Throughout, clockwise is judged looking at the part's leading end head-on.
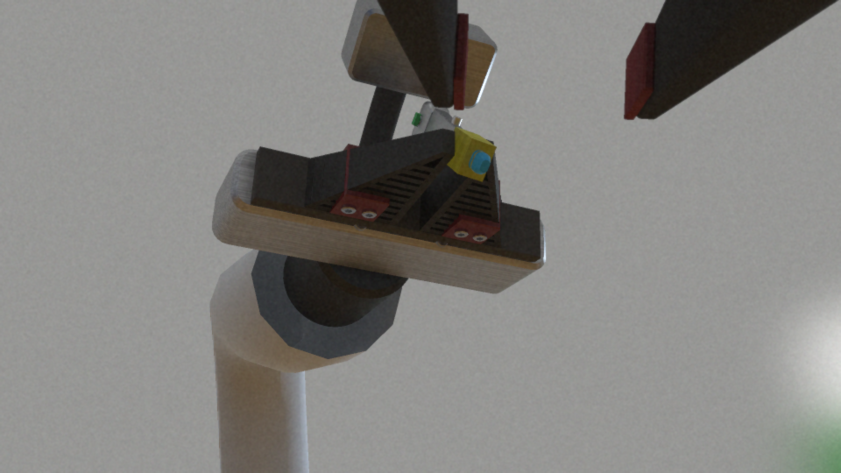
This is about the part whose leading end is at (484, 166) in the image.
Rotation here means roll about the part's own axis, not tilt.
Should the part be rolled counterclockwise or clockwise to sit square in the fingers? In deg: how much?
4° counterclockwise
